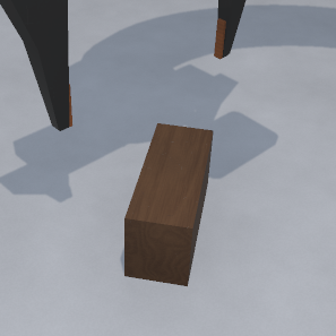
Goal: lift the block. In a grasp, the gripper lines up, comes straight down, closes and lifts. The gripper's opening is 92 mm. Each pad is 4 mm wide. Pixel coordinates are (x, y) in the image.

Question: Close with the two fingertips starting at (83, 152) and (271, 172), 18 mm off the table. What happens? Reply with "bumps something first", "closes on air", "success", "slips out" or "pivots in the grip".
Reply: success
